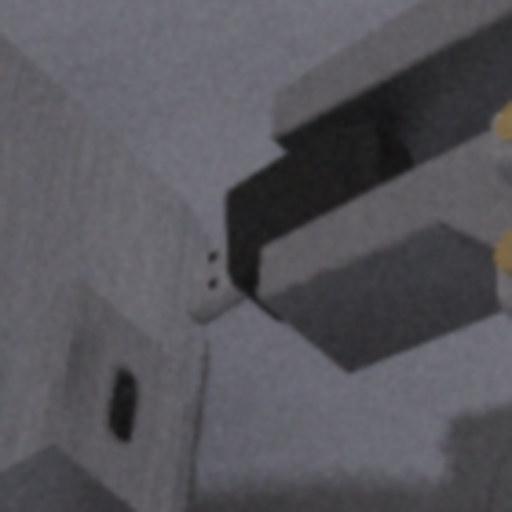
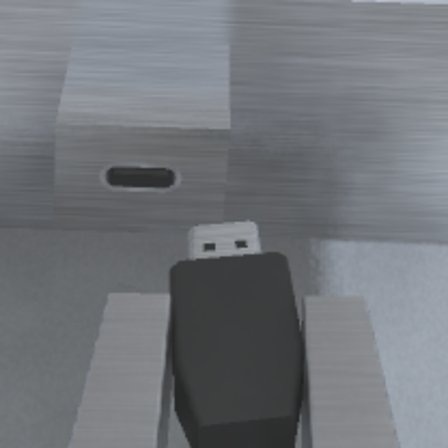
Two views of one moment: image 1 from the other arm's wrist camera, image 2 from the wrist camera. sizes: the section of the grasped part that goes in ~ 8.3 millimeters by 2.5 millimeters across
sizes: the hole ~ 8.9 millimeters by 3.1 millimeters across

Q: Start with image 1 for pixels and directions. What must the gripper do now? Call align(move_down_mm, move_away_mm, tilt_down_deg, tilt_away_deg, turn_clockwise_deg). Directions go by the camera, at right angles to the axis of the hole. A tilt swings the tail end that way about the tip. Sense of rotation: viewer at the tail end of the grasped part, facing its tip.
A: align(6.0, -8.2, 3, -5, 3)
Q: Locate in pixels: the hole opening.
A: (123, 405)
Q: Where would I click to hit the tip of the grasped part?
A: (194, 294)
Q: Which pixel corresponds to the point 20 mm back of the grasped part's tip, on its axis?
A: (360, 191)
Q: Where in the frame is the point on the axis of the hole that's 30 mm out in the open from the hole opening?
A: (375, 270)
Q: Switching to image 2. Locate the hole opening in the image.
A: (140, 177)
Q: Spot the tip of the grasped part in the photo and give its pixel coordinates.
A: (222, 230)
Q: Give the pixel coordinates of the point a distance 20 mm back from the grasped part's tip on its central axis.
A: (241, 398)
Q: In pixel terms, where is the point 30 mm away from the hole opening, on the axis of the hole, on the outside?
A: (116, 421)
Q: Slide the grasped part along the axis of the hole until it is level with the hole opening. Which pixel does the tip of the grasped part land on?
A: (222, 179)
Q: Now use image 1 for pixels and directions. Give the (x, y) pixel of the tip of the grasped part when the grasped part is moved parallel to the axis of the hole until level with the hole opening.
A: (134, 327)
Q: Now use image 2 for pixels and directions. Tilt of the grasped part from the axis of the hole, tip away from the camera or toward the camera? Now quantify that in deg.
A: 0°
